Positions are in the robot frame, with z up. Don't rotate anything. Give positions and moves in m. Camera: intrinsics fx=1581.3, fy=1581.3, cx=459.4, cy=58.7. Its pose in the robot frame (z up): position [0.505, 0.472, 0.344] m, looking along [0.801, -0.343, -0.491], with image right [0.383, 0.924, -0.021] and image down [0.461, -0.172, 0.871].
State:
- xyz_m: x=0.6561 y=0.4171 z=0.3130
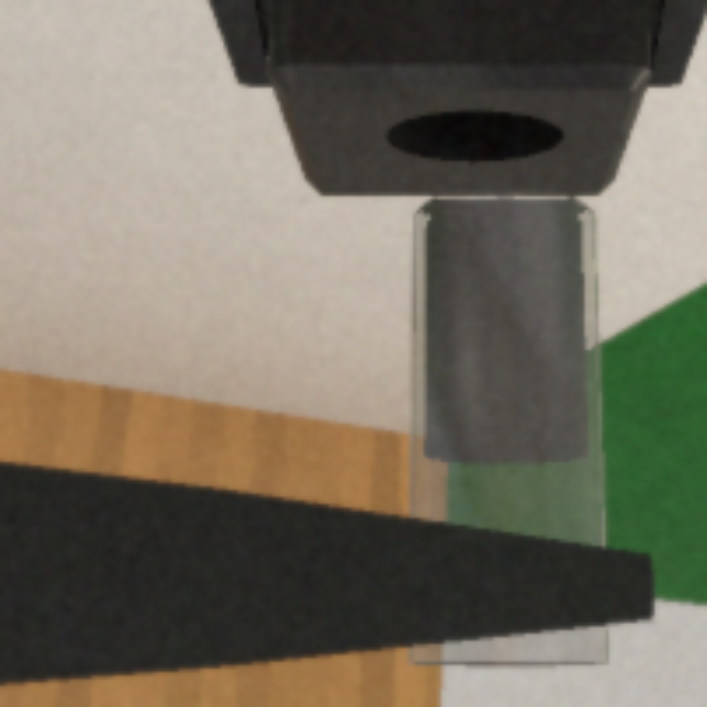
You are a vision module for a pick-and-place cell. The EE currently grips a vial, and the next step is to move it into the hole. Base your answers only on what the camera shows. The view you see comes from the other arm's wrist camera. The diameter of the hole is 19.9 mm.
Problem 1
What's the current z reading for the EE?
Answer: 0.3130 m
